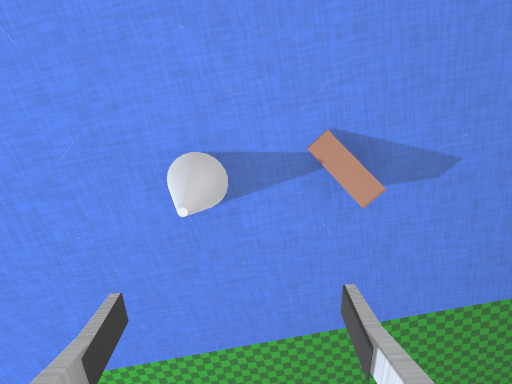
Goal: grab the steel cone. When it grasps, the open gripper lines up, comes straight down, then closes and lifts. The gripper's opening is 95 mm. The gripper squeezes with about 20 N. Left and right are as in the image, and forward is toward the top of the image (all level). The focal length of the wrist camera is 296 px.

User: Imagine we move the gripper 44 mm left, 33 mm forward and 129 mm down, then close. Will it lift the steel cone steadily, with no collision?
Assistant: No

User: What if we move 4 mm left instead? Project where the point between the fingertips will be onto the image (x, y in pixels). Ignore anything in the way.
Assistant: (224, 303)

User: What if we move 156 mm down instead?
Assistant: (241, 184)

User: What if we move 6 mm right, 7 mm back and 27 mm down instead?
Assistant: (247, 278)

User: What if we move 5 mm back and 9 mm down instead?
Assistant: (235, 299)

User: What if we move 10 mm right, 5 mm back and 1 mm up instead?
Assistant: (256, 314)

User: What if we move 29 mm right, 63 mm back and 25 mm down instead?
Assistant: (287, 357)
